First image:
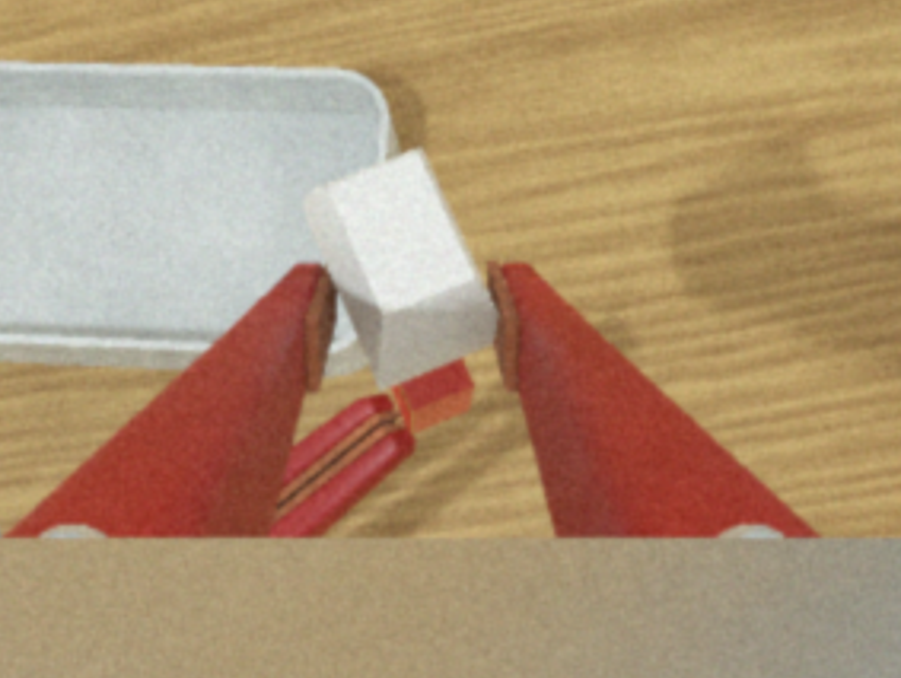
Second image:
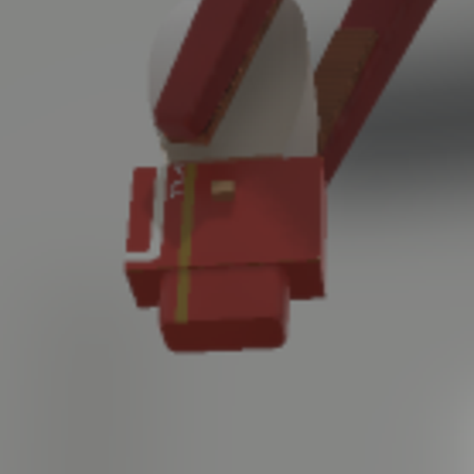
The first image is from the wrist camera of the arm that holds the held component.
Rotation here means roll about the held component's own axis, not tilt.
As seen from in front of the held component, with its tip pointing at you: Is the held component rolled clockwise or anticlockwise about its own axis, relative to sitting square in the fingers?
clockwise
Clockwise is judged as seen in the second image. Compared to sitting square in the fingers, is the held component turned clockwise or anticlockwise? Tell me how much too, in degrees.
23 degrees clockwise
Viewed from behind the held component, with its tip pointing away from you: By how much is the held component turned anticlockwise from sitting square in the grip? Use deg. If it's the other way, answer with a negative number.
23
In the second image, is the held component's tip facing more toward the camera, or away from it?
toward
